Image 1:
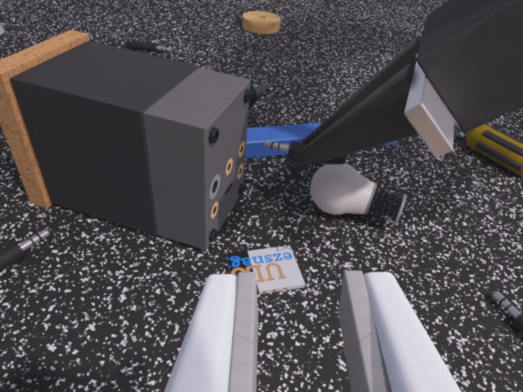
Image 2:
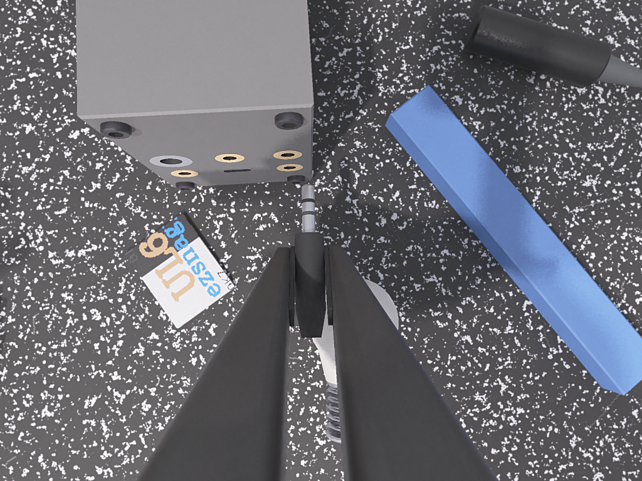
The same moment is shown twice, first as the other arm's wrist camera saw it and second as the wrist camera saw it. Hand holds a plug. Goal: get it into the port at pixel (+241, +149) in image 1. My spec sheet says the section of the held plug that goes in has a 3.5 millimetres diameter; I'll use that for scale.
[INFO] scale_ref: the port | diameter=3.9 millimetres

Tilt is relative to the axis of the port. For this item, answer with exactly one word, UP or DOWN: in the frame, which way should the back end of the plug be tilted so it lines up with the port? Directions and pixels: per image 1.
DOWN
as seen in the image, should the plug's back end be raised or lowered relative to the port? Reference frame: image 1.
it should be lowered.
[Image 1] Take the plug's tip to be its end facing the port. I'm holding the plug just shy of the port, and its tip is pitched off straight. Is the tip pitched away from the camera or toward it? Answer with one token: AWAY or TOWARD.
AWAY
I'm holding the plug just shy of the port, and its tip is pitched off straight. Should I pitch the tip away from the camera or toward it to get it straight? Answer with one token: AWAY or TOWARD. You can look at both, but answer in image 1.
TOWARD
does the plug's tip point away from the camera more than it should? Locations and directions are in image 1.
yes
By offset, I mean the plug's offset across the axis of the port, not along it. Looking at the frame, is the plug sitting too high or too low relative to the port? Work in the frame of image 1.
Too high
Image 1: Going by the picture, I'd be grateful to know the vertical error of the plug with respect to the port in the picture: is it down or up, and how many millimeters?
Up, 5 mm
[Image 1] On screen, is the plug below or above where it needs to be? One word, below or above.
above
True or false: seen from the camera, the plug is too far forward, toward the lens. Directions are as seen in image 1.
False
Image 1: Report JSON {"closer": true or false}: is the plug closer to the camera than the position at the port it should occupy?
{"closer": false}
